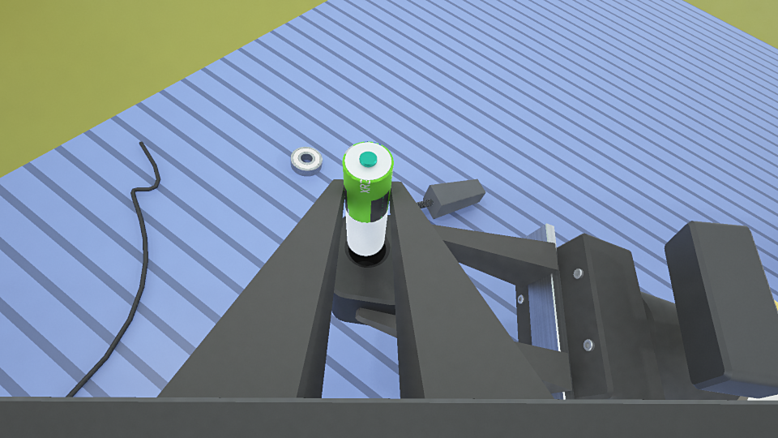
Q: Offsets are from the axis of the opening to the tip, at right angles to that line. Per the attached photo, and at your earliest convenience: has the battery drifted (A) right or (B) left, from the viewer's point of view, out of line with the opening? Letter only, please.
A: B

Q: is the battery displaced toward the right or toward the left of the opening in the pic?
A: toward the left

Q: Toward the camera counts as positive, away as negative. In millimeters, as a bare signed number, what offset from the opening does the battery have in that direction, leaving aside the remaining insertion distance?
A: 2

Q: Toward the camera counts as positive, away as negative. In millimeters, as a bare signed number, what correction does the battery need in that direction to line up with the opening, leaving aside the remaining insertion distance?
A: -2

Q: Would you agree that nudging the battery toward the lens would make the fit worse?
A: Yes

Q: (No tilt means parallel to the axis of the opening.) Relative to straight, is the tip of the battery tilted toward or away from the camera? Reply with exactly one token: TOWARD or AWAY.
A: AWAY
